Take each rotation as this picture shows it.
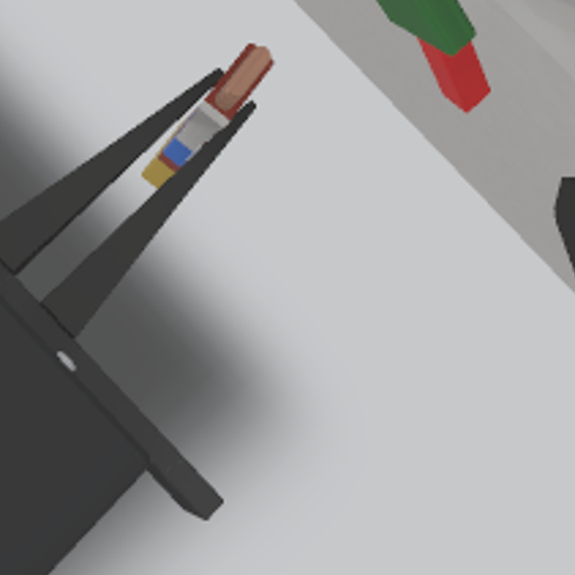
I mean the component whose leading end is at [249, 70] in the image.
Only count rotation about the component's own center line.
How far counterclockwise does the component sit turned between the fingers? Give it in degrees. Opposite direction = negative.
8
